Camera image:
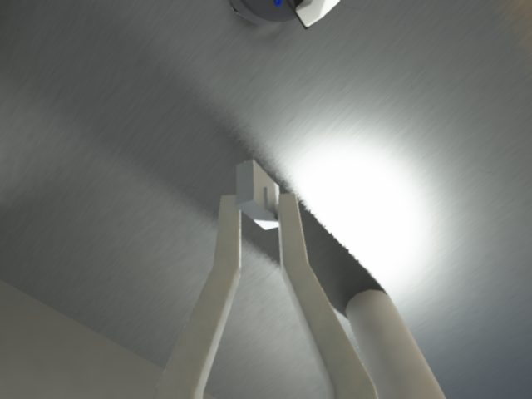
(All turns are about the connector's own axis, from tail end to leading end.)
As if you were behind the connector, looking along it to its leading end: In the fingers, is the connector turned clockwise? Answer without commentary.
No

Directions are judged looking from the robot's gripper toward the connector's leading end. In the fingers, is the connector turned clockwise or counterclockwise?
Counterclockwise

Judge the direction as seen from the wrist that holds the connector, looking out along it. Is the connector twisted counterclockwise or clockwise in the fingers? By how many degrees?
28° counterclockwise

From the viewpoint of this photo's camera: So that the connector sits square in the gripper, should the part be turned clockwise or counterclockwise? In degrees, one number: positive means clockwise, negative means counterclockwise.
28
